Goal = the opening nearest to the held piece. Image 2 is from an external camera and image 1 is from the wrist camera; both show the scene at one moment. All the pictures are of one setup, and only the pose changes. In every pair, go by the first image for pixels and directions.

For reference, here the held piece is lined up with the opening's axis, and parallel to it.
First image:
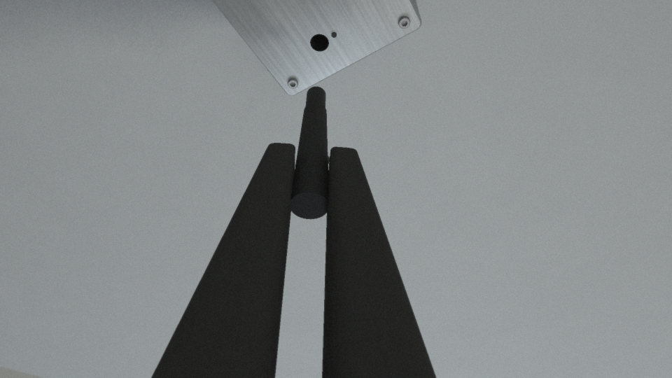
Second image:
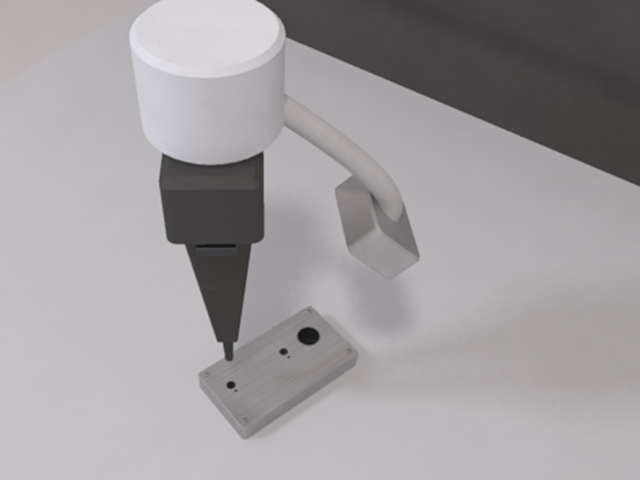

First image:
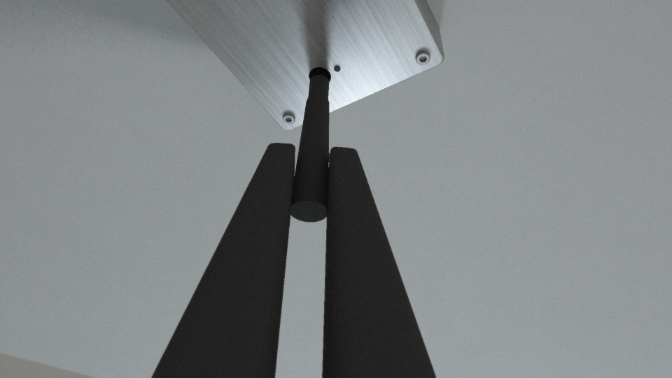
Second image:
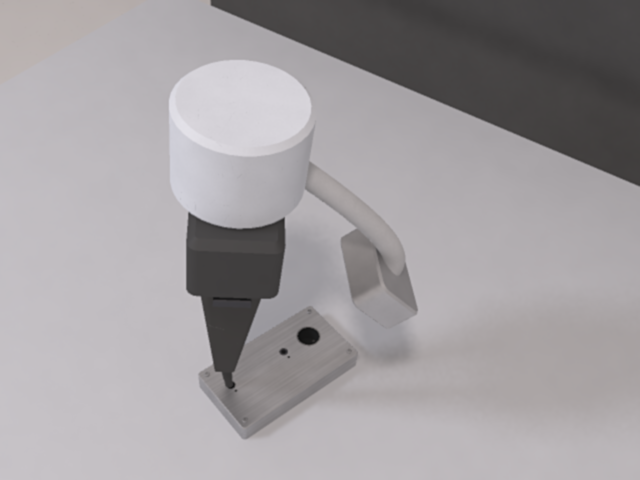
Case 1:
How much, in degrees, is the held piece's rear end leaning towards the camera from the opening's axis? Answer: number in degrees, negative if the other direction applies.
-3
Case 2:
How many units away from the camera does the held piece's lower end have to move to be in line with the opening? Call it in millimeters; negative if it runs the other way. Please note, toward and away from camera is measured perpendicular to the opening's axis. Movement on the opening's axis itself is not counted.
-1.3
